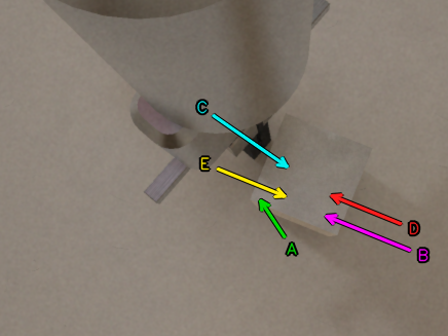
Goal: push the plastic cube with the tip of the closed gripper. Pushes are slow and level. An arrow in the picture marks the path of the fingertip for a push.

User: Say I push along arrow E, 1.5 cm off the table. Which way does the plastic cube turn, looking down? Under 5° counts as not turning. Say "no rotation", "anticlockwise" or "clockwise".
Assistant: anticlockwise
